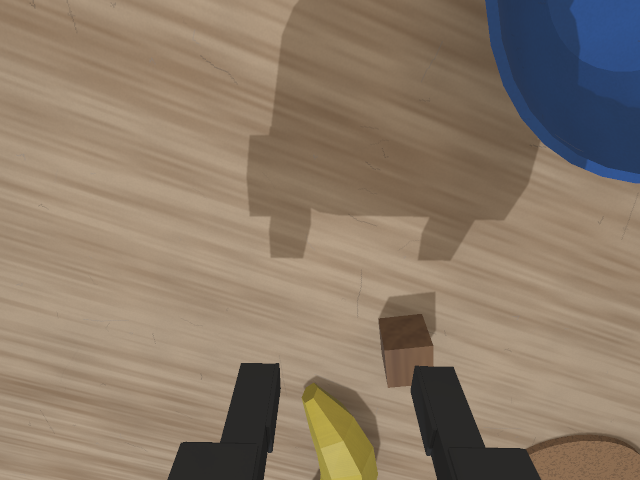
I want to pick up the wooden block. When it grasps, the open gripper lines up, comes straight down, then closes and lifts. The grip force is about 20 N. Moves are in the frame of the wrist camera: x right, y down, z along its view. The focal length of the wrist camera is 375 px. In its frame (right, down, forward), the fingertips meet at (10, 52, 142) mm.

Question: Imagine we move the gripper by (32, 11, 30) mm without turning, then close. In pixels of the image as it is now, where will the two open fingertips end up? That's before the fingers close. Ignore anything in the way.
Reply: (356, 375) and (466, 377)

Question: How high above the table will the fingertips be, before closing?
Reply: 26 mm

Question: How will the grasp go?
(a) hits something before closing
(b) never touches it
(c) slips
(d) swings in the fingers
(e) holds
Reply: b

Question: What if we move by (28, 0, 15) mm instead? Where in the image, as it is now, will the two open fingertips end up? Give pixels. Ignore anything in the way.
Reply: (350, 362) and (469, 364)

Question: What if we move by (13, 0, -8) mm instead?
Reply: (312, 383) and (452, 386)
